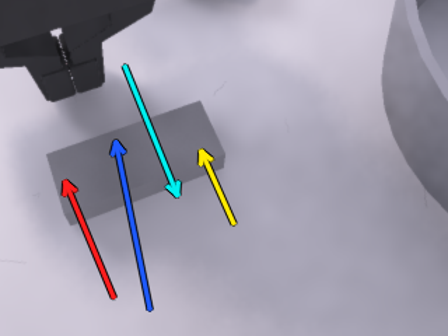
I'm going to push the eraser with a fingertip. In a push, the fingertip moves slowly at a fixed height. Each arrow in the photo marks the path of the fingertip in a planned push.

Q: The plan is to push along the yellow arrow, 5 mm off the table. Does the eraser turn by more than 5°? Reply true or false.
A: true
